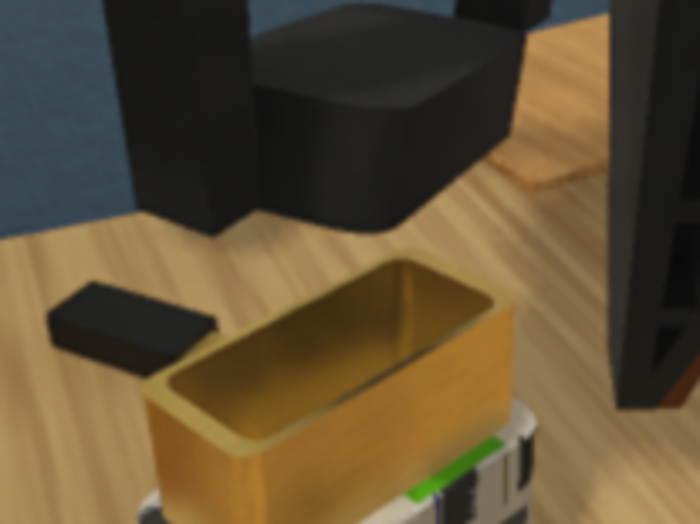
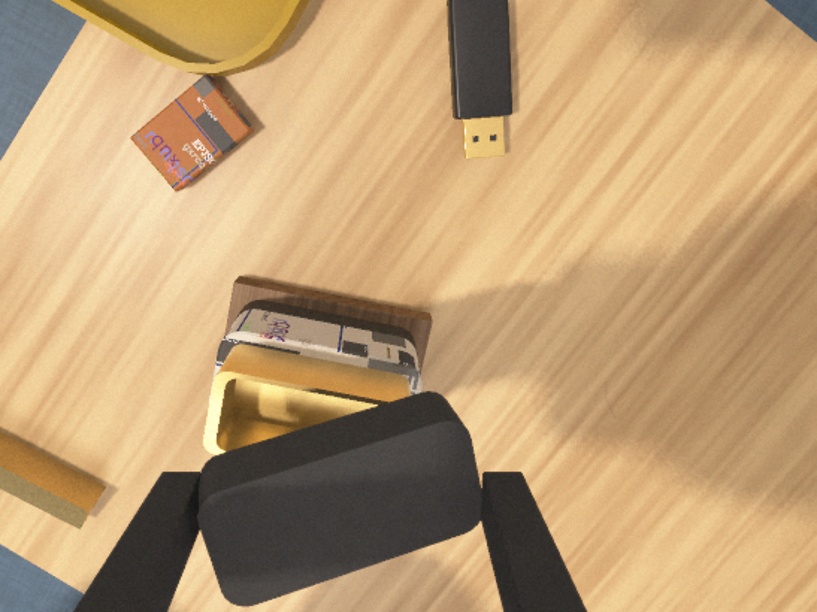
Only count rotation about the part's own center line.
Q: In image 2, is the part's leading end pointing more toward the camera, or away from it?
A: Away
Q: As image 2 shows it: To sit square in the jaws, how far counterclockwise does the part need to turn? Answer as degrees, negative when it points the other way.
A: -12
